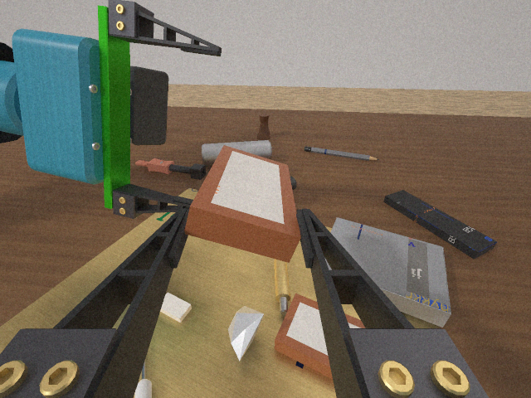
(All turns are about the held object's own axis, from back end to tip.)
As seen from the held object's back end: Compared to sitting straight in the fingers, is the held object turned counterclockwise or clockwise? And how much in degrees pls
17 deg clockwise

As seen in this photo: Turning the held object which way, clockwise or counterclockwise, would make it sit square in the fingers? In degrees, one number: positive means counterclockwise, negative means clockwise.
17

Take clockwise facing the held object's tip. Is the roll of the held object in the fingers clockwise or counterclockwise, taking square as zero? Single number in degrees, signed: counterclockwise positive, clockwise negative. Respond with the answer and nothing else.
17

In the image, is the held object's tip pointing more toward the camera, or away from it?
Away

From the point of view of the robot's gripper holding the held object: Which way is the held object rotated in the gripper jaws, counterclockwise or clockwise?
Clockwise
